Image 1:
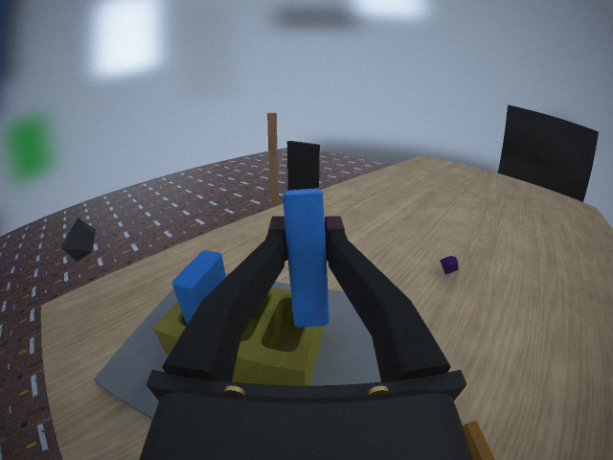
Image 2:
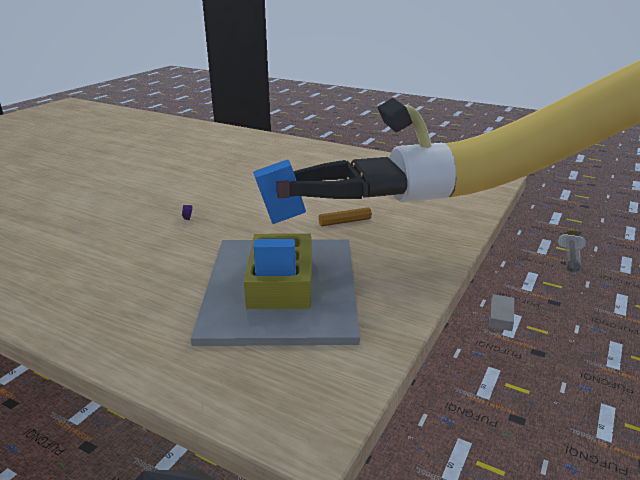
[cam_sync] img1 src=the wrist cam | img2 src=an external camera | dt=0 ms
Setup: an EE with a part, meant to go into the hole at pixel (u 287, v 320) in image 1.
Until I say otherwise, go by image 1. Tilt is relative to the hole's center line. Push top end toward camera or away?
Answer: toward
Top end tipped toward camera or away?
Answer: away
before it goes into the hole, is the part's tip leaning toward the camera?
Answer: yes
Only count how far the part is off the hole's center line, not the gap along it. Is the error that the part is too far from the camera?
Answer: No
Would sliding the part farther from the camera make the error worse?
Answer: No
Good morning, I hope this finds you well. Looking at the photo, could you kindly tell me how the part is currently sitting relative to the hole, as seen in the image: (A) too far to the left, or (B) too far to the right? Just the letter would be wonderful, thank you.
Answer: B
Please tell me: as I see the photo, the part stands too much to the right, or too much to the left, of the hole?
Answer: Too much to the right
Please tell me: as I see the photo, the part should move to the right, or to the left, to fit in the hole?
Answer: To the left
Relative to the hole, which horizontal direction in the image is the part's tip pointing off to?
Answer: Right
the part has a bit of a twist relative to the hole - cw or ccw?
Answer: ccw
